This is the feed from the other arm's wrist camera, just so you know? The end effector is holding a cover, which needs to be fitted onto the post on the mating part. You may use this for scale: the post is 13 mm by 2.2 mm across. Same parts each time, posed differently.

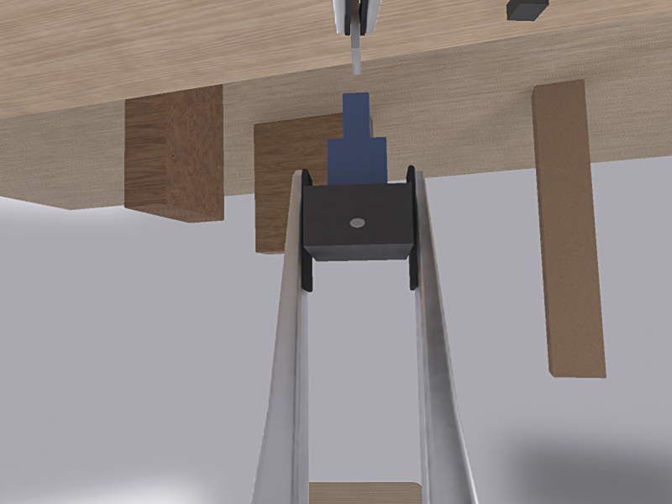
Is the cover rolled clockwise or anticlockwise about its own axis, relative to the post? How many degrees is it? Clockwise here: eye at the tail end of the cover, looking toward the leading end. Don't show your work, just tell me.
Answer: 0°
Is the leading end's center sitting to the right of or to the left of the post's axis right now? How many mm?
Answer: 0 mm
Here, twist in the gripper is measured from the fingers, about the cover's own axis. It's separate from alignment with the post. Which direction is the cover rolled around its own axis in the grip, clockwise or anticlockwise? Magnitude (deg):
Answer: 0°
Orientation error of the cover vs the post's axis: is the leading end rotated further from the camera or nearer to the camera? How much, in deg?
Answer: 0°
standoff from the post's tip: 13 mm

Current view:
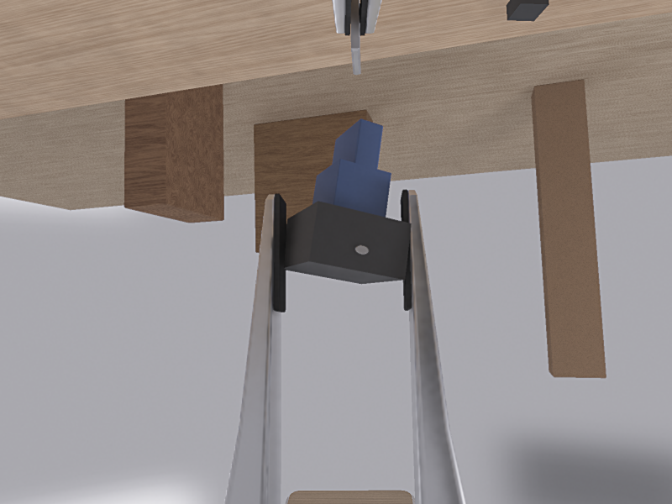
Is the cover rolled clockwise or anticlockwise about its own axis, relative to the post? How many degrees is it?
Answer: clockwise, 27°
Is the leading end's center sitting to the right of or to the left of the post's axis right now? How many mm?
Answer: 0 mm
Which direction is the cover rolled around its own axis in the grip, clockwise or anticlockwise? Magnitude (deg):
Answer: clockwise, 27°
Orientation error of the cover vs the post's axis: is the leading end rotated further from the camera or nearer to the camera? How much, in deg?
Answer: further, 1°
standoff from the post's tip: 18 mm

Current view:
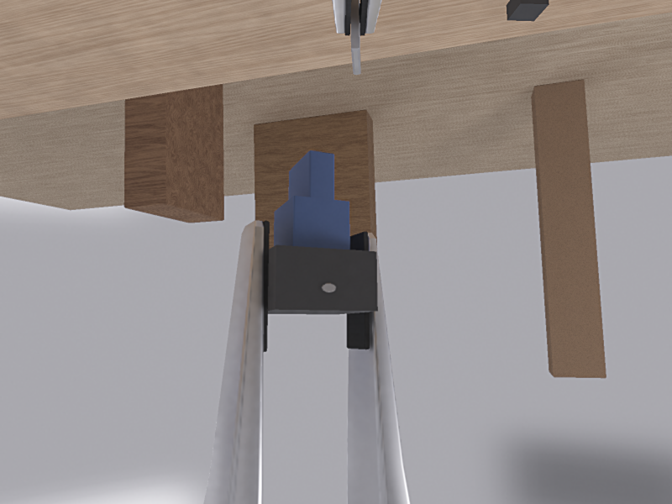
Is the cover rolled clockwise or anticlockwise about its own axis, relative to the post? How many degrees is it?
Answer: clockwise, 27°
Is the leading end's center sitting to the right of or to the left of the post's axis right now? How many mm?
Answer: left, 13 mm
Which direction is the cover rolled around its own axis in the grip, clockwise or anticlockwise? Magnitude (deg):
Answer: anticlockwise, 6°
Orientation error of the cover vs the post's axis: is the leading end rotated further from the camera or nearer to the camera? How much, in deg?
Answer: 0°
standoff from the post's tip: 28 mm

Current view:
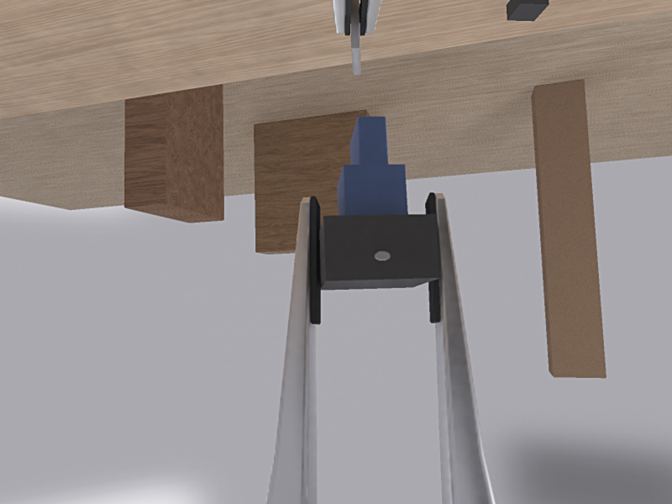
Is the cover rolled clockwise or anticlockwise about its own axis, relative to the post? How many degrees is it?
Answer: clockwise, 9°
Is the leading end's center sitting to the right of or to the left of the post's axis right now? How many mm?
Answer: right, 2 mm
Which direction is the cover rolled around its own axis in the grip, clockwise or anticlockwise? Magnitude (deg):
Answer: clockwise, 9°
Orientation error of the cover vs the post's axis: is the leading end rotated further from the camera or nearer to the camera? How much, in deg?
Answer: 0°
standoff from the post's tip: 22 mm

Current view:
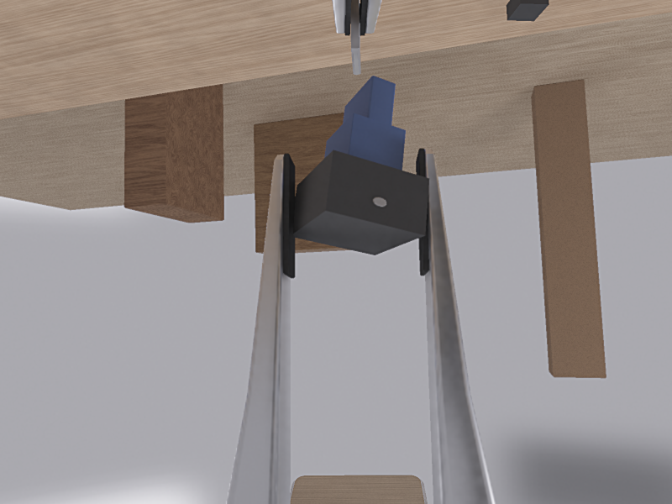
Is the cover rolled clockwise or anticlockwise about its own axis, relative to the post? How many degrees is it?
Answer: clockwise, 27°
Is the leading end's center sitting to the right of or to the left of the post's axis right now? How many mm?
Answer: right, 3 mm
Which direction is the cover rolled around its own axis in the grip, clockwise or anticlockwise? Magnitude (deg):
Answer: clockwise, 28°
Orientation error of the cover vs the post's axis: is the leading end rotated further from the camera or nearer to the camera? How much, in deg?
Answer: further, 6°
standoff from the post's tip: 10 mm

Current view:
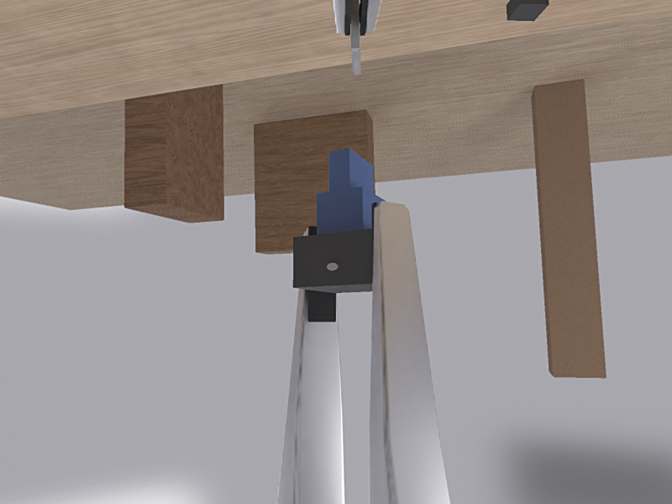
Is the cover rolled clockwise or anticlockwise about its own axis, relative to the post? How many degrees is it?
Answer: anticlockwise, 23°
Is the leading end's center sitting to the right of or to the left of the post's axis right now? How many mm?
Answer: left, 2 mm
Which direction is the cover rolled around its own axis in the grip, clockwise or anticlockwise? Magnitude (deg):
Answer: clockwise, 30°
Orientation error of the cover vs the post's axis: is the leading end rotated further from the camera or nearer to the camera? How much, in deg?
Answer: 0°
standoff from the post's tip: 20 mm

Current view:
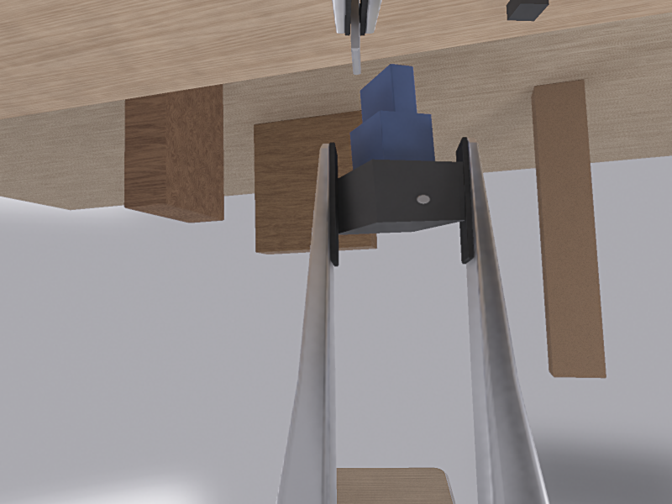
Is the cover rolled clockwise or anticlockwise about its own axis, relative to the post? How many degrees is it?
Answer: clockwise, 27°
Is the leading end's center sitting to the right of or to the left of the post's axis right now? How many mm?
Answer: right, 8 mm
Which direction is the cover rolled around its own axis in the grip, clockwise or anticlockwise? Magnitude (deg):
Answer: clockwise, 27°
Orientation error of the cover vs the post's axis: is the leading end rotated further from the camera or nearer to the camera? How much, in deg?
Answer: nearer, 6°
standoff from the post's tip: 6 mm

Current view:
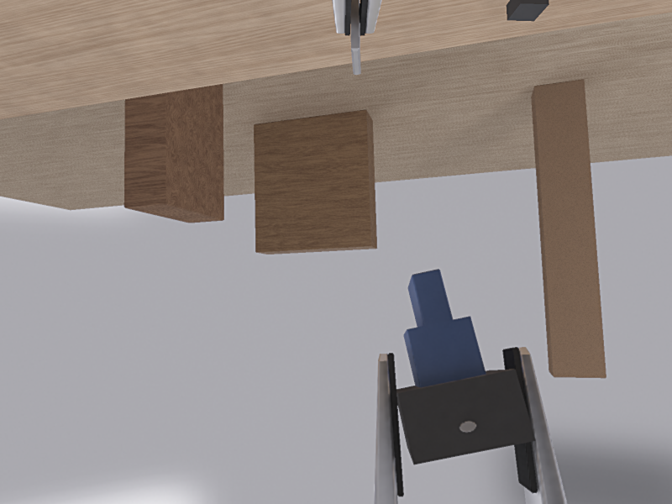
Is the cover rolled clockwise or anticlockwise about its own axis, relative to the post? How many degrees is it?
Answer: 0°
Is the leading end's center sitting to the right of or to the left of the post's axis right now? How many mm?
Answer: right, 16 mm
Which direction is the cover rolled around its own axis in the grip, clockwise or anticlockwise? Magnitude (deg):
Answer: 0°
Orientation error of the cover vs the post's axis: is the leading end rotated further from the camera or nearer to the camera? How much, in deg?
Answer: further, 5°
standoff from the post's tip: 60 mm
